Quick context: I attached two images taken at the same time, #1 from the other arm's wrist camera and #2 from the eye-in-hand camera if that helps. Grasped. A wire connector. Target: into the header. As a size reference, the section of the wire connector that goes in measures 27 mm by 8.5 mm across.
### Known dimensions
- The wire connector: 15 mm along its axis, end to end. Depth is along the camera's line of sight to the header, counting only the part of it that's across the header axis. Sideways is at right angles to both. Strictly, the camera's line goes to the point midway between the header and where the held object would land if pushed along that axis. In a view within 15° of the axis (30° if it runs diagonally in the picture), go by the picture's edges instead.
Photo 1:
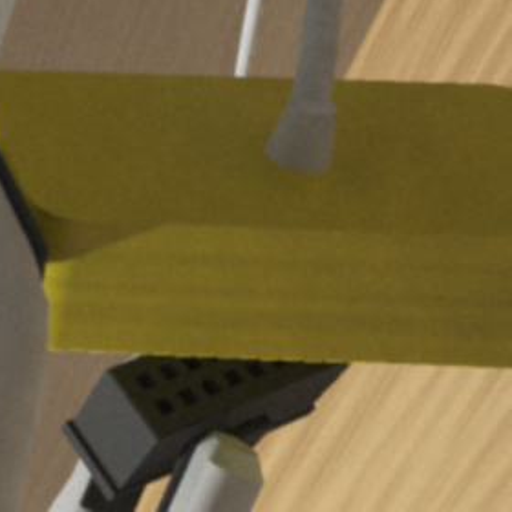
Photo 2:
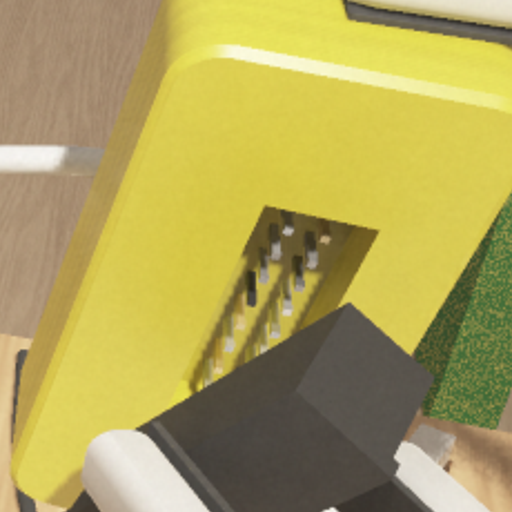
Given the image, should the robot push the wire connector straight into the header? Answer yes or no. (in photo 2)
No. Tilt the wire connector's tail end 18° right and 9° away from the camera, pivoting on its leading end. Roll it 24° counterclockwise, as seen from its tail end. Then push it straight in.
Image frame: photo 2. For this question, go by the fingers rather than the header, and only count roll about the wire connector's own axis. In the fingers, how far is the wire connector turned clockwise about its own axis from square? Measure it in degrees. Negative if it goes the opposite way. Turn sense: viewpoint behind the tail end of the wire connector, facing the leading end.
+25
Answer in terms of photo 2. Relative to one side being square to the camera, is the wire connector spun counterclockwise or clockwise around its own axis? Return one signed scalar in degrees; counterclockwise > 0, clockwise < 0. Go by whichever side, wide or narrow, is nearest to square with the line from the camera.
-22
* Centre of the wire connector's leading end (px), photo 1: (234, 361)
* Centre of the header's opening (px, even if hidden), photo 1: (258, 284)
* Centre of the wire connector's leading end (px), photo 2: (265, 408)
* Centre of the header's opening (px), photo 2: (264, 330)
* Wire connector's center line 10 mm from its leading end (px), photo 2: (225, 471)
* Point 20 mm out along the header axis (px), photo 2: (272, 485)
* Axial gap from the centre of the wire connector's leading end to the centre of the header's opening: 10.7 mm
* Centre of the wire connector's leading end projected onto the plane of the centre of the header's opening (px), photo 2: (261, 329)
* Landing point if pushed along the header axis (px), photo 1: (257, 283)
